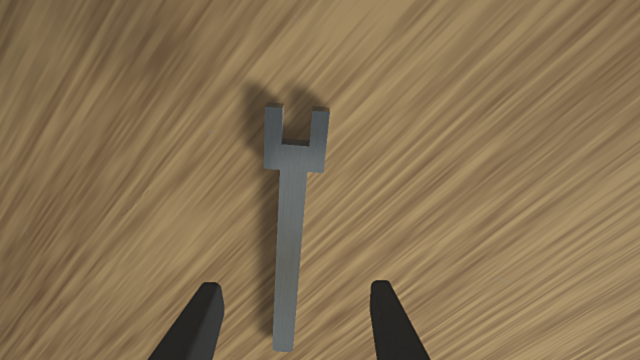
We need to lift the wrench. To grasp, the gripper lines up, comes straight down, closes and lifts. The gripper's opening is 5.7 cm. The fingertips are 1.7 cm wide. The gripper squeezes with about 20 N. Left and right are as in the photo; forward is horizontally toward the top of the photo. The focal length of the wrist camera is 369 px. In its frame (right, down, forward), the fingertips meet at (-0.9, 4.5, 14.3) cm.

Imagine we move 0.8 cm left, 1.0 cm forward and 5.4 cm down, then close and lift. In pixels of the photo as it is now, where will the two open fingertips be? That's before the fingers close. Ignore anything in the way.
(228, 203) and (341, 202)

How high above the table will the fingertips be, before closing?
0.8 cm

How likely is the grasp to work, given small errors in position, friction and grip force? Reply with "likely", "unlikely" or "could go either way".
could go either way

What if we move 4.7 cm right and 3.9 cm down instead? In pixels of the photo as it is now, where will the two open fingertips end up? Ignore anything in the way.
(339, 238) and (458, 236)

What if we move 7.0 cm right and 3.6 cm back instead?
(394, 358) and (526, 357)

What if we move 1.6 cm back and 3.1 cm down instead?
(241, 274) and (360, 272)

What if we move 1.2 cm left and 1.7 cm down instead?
(205, 267) and (338, 266)

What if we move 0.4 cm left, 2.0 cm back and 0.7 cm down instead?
(222, 319) and (355, 317)

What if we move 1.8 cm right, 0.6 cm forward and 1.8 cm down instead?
(272, 254) and (406, 253)

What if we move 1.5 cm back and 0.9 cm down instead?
(232, 307) and (365, 305)

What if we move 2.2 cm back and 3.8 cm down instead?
(245, 273) and (358, 272)
